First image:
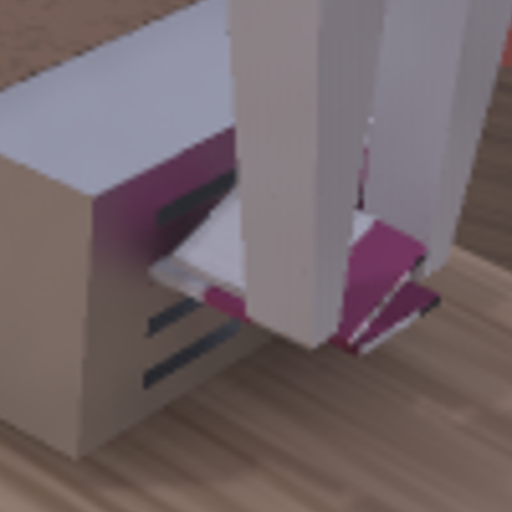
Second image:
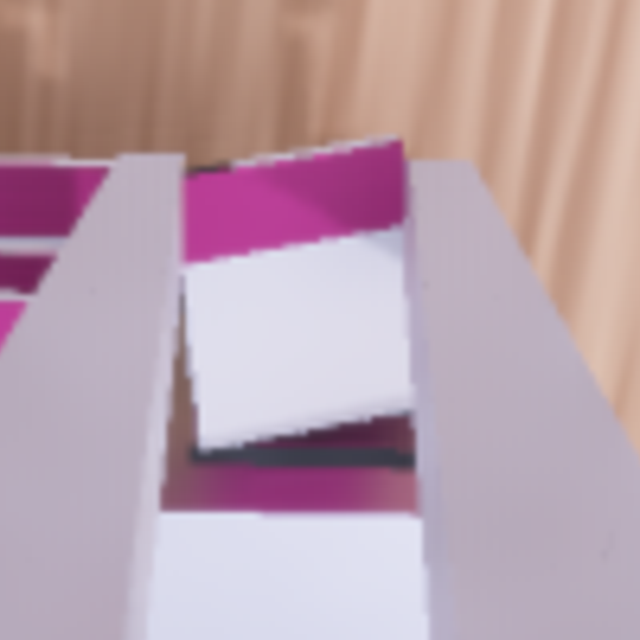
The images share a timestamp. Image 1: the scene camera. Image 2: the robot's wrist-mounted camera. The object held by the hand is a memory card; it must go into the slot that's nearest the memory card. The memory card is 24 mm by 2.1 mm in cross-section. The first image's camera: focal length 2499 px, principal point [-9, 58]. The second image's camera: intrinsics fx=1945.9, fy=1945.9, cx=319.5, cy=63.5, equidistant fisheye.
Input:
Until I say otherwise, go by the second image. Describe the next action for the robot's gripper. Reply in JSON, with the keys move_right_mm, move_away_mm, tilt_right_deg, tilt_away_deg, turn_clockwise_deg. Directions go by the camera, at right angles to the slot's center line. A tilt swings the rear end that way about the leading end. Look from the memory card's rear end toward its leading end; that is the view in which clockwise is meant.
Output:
{"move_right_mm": 0.1, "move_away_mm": -3.1, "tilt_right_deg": 5, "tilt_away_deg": -4, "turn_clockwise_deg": 16}

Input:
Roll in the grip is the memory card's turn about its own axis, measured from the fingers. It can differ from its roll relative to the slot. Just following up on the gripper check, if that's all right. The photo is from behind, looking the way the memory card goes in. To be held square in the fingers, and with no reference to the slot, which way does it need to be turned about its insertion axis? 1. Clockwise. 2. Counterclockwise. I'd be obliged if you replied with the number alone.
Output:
1

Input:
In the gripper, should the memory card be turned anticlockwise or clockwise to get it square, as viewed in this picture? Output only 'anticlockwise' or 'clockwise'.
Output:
clockwise

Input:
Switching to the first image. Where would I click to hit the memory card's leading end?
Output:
[214, 213]

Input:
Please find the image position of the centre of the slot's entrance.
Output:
[206, 192]

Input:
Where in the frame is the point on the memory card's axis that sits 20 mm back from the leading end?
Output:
[322, 264]

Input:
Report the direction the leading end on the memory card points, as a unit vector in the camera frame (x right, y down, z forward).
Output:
[-0.79, -0.36, 0.50]

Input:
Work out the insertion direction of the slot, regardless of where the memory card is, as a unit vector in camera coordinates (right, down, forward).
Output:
[-0.74, -0.32, 0.60]

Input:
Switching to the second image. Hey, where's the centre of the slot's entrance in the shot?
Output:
[306, 457]

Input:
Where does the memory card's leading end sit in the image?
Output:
[307, 426]

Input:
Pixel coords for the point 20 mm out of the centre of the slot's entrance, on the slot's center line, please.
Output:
[312, 300]

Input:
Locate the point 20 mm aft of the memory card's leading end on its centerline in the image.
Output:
[295, 261]

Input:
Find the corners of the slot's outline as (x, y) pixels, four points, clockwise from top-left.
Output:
[189, 444], [423, 450], [425, 469], [187, 463]

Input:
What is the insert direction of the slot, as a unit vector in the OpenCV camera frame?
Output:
[-0.03, 0.90, 0.43]

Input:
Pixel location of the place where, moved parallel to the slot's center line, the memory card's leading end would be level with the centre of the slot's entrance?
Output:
[306, 440]

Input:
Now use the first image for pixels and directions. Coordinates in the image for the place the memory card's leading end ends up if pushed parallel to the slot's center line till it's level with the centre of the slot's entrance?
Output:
[205, 209]

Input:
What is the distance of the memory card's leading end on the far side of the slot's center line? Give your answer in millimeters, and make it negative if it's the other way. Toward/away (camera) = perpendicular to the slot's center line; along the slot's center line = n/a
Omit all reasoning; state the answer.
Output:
1.7
